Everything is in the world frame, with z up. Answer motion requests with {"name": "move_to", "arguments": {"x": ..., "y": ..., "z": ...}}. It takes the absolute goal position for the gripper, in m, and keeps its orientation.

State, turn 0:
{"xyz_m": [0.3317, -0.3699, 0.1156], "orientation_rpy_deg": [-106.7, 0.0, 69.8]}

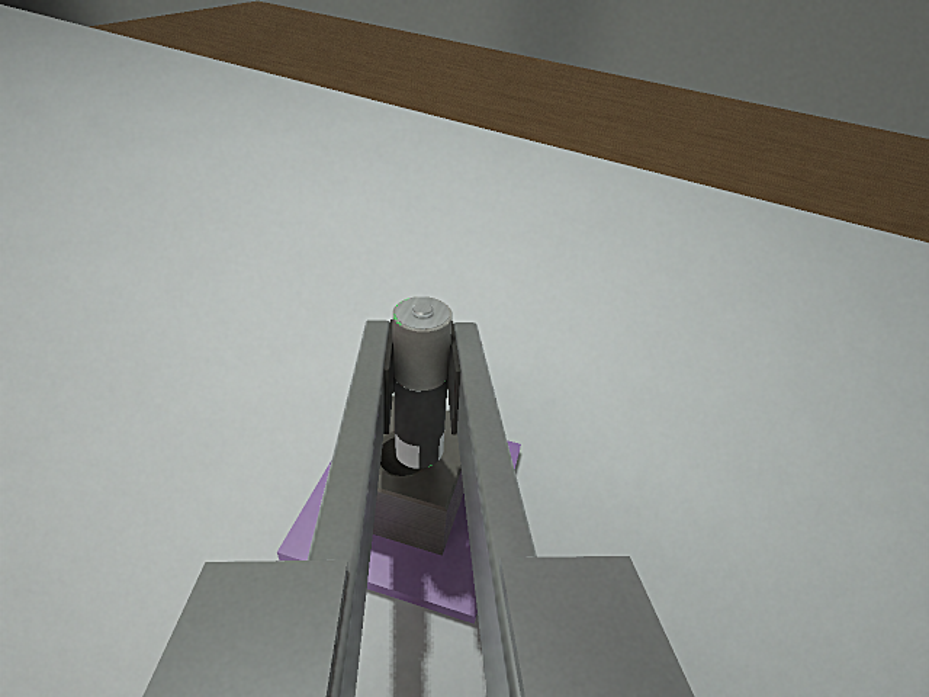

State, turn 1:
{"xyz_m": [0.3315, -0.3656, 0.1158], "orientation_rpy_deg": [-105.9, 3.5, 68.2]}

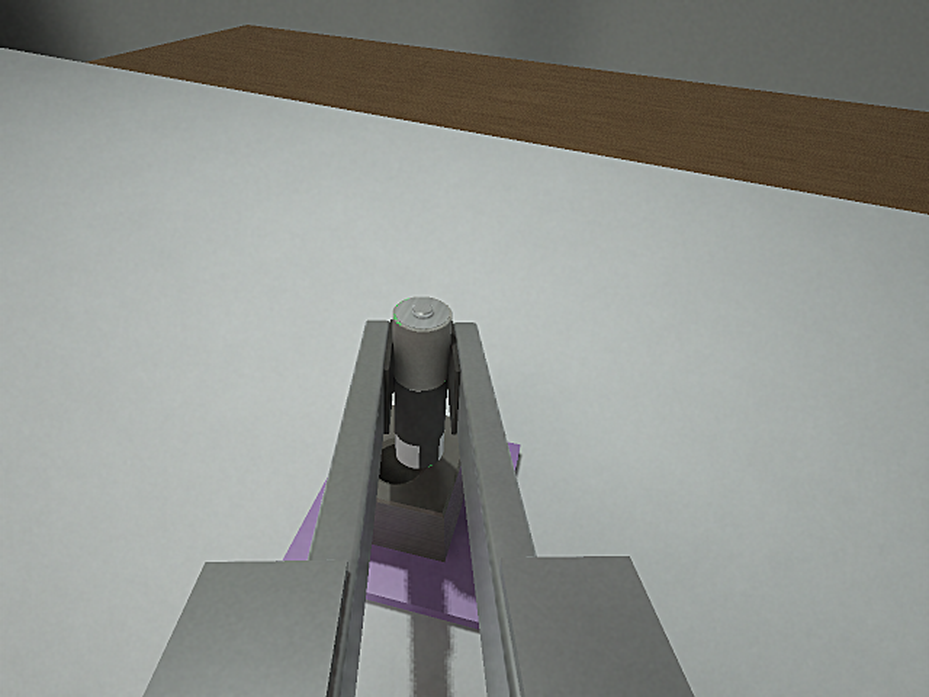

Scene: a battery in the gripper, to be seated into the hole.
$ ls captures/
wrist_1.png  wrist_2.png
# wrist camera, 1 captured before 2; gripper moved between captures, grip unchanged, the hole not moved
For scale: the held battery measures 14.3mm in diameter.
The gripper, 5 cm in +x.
{"name": "move_to", "arguments": {"x": 0.3815, "y": -0.3656, "z": 0.1158}}
